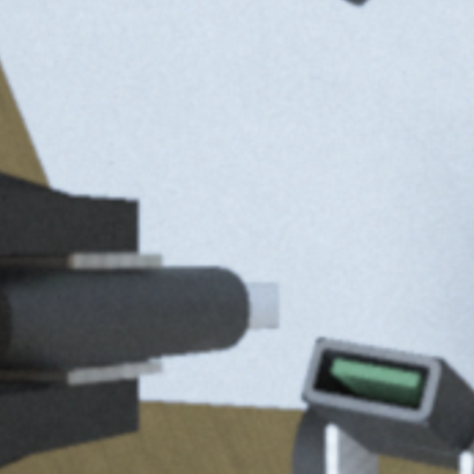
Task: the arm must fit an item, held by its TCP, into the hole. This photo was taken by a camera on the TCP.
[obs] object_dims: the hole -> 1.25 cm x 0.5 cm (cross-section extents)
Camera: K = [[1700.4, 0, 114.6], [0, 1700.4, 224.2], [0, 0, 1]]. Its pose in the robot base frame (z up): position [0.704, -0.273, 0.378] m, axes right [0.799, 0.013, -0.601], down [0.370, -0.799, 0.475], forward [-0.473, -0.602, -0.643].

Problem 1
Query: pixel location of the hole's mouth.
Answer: (370, 379)
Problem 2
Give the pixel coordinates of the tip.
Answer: (226, 304)
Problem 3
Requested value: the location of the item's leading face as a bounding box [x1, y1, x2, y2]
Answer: [174, 281, 281, 328]
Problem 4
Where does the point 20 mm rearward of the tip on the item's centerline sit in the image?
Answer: (123, 310)
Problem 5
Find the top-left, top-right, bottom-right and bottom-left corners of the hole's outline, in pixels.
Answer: (322, 347), (431, 366), (420, 412), (310, 391)
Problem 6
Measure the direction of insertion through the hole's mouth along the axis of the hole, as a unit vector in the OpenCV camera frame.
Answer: [0.44, 0.35, 0.82]
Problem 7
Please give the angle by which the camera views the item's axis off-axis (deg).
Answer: 27.5
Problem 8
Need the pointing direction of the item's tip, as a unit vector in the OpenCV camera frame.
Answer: [0.52, 0.01, 0.86]
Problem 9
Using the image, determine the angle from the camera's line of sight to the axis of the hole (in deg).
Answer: 24.8
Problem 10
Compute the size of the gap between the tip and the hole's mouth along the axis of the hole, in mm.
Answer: 18.9
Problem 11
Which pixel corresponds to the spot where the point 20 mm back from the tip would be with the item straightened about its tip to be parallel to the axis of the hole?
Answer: (140, 234)
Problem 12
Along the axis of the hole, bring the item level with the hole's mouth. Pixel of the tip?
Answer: (294, 358)
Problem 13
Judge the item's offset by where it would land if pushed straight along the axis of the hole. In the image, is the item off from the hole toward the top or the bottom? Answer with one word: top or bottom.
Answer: top
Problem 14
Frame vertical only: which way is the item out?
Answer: Toward the top
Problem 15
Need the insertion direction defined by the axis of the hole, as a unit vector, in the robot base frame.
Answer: [0.10, -0.77, -0.63]
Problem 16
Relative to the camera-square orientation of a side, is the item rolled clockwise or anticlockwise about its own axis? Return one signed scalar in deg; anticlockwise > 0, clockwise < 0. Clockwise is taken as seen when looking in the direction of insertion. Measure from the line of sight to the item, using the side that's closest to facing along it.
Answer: -3.9
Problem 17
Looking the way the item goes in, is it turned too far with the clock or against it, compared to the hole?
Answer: Against it
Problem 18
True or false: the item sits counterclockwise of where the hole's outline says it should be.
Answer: True.
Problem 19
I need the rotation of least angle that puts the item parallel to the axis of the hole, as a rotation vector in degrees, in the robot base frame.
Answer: [-20, -4, 2]
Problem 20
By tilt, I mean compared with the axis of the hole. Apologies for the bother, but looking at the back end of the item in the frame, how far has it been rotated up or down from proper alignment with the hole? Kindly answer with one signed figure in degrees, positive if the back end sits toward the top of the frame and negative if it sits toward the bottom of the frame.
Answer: -19.0°
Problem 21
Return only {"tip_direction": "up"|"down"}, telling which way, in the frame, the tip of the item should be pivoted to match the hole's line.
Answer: {"tip_direction": "down"}
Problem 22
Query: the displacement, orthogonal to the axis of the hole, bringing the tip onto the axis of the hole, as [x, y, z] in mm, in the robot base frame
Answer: [9.0, 1.6, -0.6]
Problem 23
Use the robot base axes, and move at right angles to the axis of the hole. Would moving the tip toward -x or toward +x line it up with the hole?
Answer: +x
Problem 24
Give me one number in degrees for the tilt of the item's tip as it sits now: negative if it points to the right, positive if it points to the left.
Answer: -6.4°
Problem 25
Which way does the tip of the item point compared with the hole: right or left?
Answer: Right
